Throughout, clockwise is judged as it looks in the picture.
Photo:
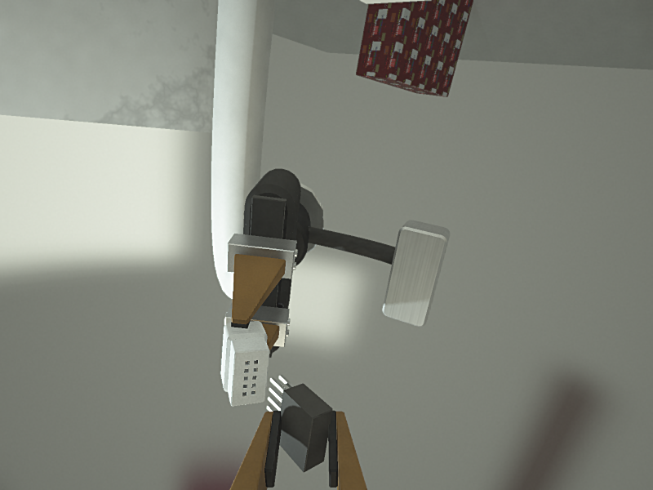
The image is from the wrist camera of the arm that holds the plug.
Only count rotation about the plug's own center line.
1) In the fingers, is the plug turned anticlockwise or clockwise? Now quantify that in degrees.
clockwise, 10.4°
